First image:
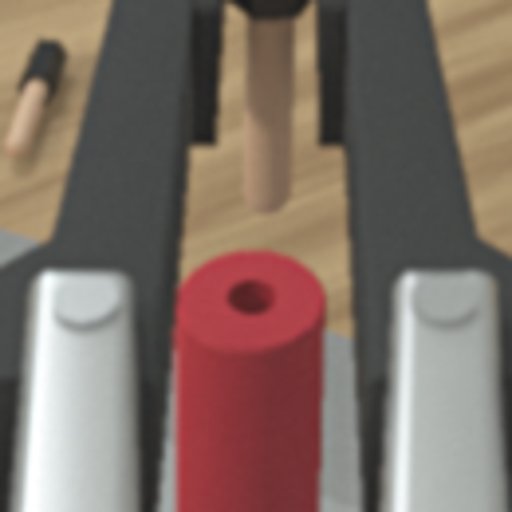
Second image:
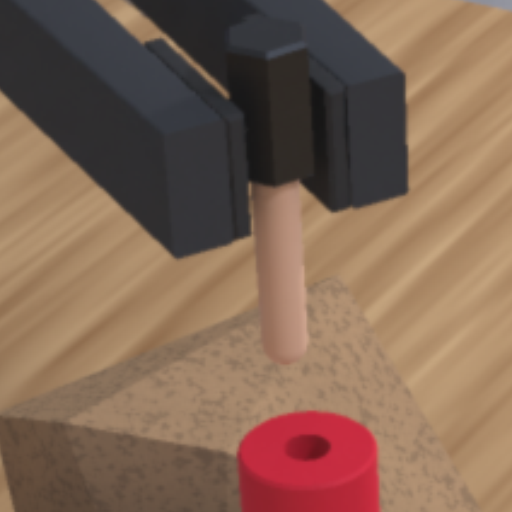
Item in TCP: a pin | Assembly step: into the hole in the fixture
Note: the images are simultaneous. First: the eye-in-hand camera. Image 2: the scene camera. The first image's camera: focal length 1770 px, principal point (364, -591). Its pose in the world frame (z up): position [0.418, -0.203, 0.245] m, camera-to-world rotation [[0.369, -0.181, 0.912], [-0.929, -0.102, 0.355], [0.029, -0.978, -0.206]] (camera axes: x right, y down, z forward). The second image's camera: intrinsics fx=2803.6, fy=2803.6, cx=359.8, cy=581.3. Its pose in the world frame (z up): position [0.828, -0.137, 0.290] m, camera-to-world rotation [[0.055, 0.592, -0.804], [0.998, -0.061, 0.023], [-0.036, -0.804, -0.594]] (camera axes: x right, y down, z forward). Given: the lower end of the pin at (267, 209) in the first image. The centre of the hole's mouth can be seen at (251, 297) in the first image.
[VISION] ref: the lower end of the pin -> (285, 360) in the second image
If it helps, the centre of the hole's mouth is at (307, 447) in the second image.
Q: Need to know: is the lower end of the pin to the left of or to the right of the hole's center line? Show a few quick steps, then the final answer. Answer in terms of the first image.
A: Lower end at (267, 209), hole at (251, 297)
Gap along the axis ≈ 11.3 mm
Pushed straight in, it lands at (265, 304)
Its miss has a component of 13.9 px right
Scale that way ≈ 9.56 px/mm
Offset = 13.9 / 9.56 = 1.5 mm
Answer: right
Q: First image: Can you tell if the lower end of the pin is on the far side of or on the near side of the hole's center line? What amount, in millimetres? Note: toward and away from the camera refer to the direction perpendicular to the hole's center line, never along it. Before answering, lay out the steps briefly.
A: The first image: lower end at (267, 209), hole at (251, 297)
The second image: lower end at (285, 360), hole at (307, 447)
Let g be the gap along the axis, d the offset away from the first image's camera, and s the offset to the right in the first image
s ≈ 1.5 mm
In the first image it looks 8.1 mm out along the axis: 0.78 g + 0.62 d = 8.1
In the second image it looks 9.6 mm out along the axis: 0.83 g - 0.5 d - 0.23 s = 9.6
Solving: g = 11.3 mm, d = -1.1 mm
Answer: near side, 1.1 mm
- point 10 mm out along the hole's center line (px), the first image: (253, 212)
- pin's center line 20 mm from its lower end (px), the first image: (270, 33)
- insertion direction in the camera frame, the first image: [-0.03, 0.98, 0.21]
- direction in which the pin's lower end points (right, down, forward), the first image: [-0.03, 0.98, 0.21]
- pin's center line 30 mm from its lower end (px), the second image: (270, 113)
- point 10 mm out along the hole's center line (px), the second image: (302, 371)
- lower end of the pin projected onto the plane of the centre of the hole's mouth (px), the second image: (290, 446)
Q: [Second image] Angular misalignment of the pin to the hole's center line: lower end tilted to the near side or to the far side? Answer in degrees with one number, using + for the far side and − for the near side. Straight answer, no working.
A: 0
